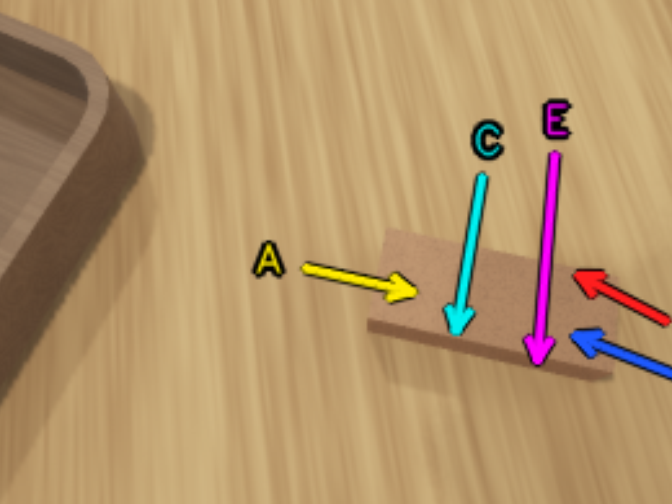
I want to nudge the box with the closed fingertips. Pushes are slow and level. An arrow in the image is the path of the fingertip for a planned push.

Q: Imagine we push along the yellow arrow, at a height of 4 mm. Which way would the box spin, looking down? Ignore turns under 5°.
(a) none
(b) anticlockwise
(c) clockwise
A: a
